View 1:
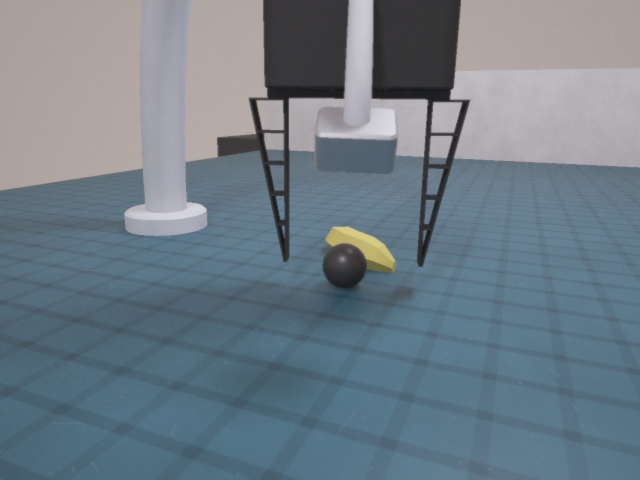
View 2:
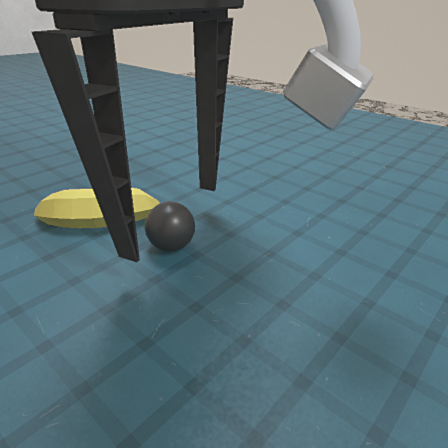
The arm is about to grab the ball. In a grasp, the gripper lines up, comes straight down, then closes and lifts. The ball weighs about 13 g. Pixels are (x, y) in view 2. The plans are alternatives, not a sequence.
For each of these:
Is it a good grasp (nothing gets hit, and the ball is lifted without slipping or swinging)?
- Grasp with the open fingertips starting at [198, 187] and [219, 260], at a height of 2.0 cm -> No
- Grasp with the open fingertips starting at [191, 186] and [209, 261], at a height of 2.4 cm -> No
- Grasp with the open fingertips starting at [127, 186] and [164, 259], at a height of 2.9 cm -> No
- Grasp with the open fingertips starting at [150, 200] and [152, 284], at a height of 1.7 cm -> No
